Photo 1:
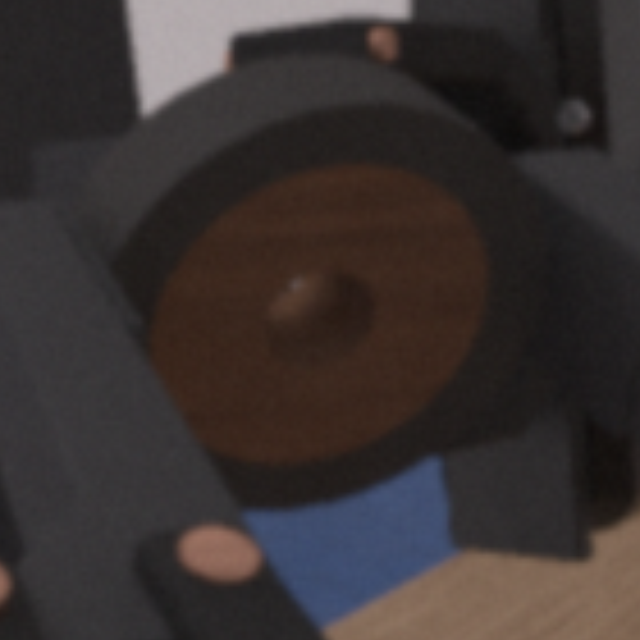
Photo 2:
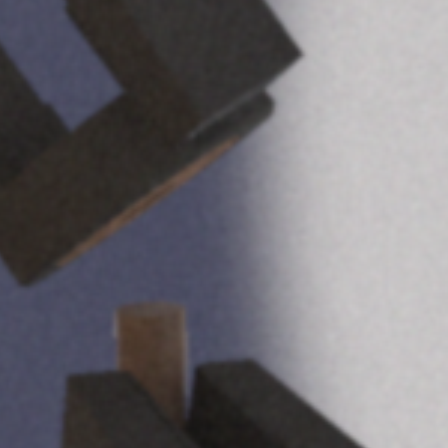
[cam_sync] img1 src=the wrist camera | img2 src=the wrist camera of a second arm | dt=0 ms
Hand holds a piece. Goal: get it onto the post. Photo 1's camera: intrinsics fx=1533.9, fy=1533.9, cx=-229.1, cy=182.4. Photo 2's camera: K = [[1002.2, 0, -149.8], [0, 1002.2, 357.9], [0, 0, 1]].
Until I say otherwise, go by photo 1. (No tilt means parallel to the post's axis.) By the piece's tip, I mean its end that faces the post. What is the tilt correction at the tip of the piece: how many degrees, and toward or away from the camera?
21.1° toward the camera
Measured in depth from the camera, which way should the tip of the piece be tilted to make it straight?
Toward the camera
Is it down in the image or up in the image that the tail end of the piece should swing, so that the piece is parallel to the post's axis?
Up
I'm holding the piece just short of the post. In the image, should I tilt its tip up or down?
Down
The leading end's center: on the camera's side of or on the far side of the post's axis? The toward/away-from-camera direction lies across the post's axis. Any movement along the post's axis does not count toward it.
Camera's side
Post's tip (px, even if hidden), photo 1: (191, 267)
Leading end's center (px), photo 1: (265, 256)
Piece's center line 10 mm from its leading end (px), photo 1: (310, 311)
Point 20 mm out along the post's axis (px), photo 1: (349, 272)
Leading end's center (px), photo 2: (145, 204)
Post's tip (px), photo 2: (150, 308)
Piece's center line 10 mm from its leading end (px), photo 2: (104, 148)
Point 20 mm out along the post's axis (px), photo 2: (147, 165)
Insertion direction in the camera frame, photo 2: [0.09, 0.97, 0.24]
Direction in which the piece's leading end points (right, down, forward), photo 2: [0.56, 0.82, -0.09]
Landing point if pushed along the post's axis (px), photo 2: (147, 301)
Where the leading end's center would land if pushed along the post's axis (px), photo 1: (158, 253)
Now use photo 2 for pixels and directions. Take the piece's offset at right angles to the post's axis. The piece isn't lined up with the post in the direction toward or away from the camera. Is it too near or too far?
Too far
